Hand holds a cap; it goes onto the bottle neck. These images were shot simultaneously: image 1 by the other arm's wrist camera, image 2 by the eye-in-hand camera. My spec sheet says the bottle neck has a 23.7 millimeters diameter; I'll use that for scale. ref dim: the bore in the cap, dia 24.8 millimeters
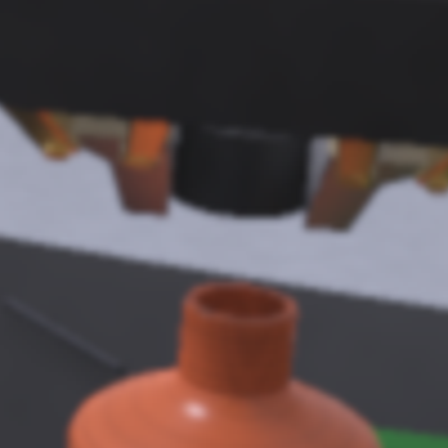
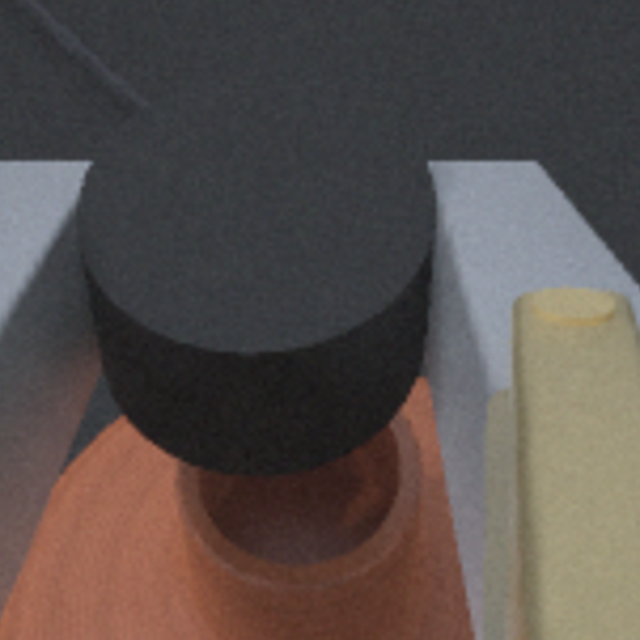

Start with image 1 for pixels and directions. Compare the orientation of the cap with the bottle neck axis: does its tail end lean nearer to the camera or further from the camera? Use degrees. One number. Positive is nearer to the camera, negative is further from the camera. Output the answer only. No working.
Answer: 0
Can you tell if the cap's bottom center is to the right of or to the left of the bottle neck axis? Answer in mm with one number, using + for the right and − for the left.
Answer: -2.7
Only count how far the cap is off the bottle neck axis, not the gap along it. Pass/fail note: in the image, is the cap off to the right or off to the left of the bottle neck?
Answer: Off to the left
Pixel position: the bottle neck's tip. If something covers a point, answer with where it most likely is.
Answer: [241, 301]
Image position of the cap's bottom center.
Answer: [238, 200]
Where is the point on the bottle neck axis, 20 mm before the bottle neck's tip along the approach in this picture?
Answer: [250, 210]
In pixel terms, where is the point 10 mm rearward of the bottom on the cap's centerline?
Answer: [243, 153]
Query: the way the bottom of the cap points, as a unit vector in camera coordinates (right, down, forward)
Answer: [-0.09, 0.97, 0.21]
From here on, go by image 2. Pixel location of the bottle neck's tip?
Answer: [299, 465]
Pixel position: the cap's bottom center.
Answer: [263, 328]
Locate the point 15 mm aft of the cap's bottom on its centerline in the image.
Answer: [258, 213]
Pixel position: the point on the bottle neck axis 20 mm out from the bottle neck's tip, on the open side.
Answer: [296, 342]
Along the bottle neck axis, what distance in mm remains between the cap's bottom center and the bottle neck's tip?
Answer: 21.7 mm
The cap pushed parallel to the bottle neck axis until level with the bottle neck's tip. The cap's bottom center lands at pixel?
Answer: [270, 463]
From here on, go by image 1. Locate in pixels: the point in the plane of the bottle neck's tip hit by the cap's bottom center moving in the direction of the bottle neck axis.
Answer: [228, 300]
